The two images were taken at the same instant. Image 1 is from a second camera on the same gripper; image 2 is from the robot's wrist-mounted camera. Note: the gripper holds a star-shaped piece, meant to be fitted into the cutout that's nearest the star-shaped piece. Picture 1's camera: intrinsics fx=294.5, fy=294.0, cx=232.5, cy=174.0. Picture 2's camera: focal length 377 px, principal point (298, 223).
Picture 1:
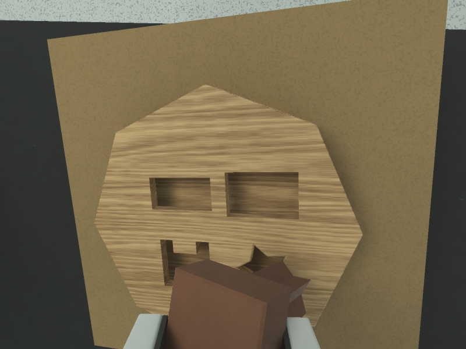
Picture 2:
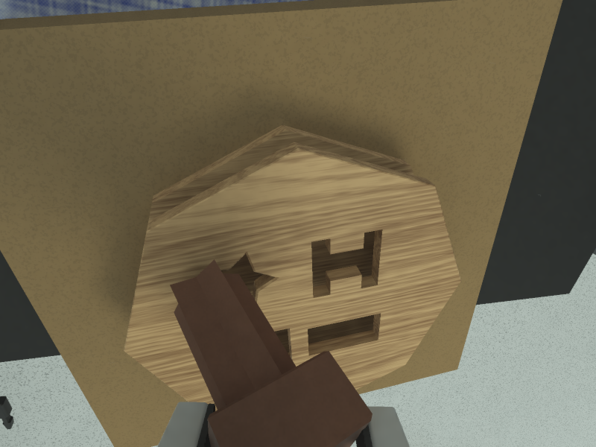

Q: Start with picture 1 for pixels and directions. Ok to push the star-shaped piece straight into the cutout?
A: No. Swing the star-shaped piece's rear end 21.0° right and 13.2° farther from the camera, pivoting on its leading end. Roll it 5.6° counterclockwise, as seen from its rear end. Shift the star-shaped piece 14.1 mm left and 4.4 mm closer to the camera. Then guide it straight in.
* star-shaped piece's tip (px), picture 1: (286, 288)
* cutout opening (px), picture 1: (263, 270)
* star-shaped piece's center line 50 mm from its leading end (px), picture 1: (239, 319)
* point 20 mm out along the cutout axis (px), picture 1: (258, 291)
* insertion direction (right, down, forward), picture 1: [0.23, -0.20, 0.95]
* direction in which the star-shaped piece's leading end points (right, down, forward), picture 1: [0.53, 0.09, 0.85]
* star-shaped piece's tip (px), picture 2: (203, 287)
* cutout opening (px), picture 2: (238, 285)
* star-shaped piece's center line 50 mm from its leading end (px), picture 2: (267, 407)
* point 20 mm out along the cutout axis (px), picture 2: (244, 321)
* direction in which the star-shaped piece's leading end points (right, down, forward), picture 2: [-0.53, -0.64, 0.55]
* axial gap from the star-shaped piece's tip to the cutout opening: 5.2 mm
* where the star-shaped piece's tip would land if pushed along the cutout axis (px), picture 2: (202, 278)
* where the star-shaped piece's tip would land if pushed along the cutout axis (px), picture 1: (287, 283)
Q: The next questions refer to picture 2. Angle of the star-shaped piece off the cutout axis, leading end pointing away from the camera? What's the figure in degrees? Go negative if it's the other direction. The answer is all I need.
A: -15.1
